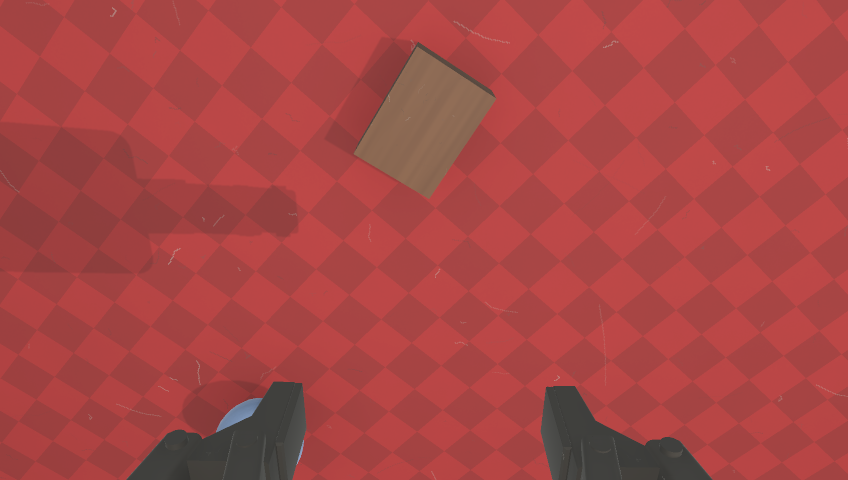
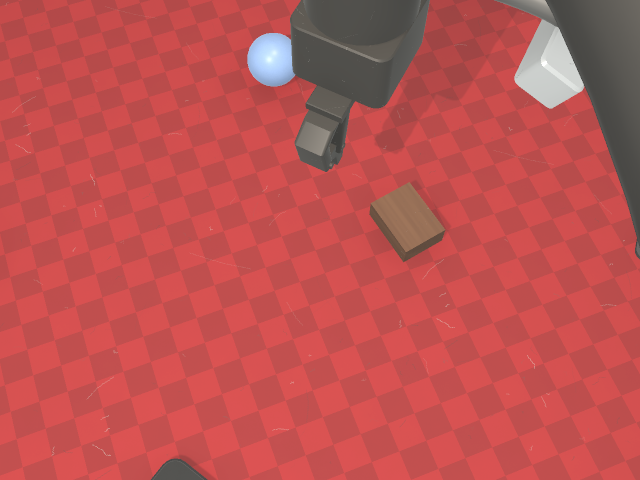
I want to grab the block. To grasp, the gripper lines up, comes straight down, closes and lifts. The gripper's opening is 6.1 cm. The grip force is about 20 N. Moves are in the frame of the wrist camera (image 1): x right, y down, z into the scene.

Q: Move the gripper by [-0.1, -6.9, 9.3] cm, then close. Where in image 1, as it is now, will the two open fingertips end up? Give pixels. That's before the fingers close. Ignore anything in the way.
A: [348, 176] and [494, 178]

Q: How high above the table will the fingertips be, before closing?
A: 0.7 cm

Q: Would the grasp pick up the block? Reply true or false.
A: false

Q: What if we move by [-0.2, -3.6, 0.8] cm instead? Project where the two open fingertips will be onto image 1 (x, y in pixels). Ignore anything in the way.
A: [303, 263] and [529, 266]

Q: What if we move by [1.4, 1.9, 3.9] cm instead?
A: [372, 430] and [561, 433]
